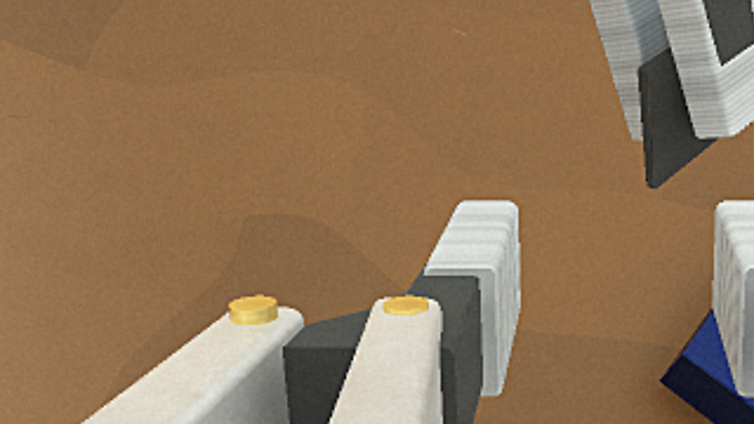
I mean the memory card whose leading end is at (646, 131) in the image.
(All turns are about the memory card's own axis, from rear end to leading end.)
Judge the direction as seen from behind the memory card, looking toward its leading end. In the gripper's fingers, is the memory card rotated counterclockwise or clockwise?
Counterclockwise
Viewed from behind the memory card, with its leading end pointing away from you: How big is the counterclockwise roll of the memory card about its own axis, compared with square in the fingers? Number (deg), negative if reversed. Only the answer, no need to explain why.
15.7
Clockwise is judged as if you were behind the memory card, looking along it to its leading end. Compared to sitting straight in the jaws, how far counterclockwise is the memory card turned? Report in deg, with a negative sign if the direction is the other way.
15.7
